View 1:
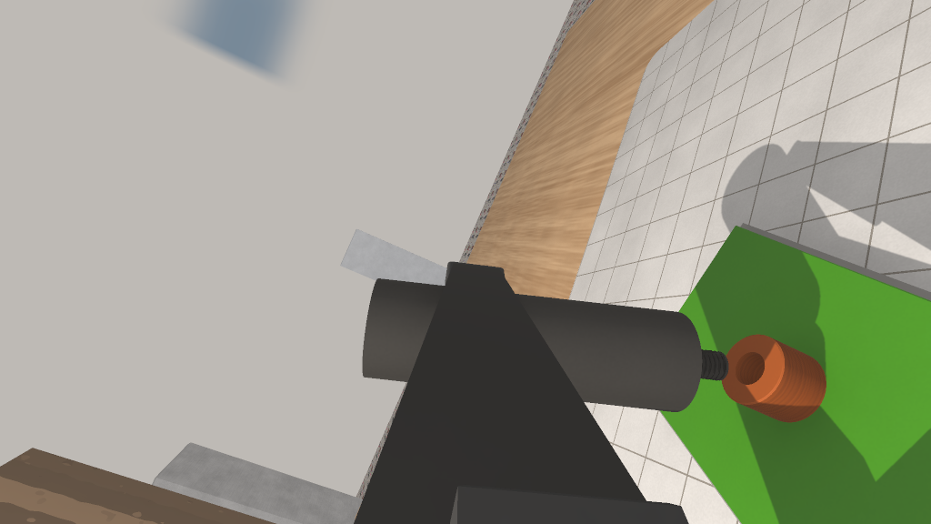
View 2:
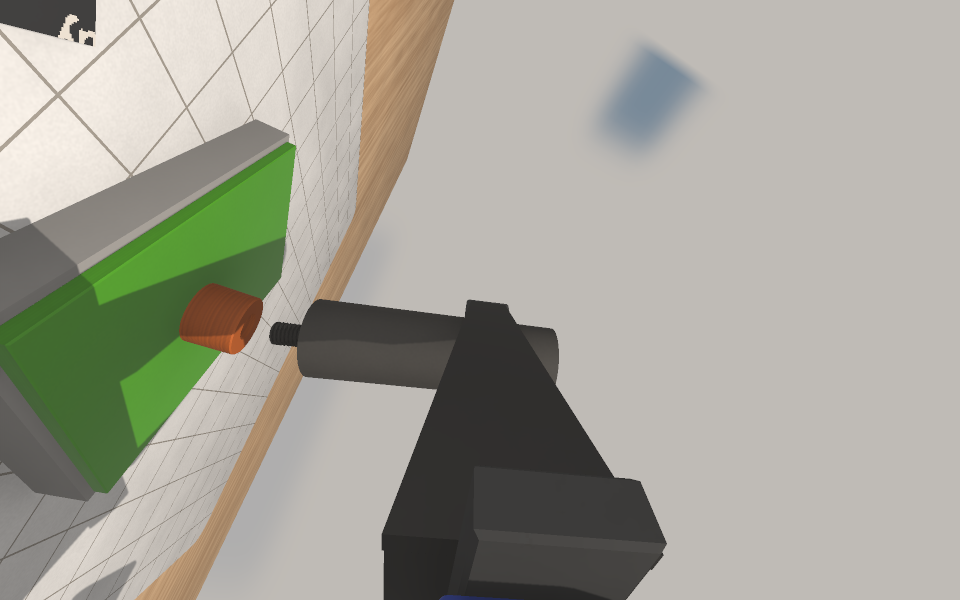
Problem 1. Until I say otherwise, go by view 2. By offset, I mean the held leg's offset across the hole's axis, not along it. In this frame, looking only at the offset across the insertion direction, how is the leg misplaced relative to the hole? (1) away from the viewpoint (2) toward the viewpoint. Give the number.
2
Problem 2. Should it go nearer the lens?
No
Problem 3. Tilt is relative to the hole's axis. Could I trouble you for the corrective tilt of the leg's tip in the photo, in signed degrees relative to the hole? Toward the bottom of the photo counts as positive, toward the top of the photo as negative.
-11°
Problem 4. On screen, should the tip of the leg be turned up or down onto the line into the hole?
up
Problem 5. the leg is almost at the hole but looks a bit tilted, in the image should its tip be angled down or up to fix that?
its tip should be angled up.
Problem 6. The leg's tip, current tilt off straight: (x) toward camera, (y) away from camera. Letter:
y
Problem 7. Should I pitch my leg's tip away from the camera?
No.
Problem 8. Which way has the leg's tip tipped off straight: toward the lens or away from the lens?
Away from the lens, by 14°.
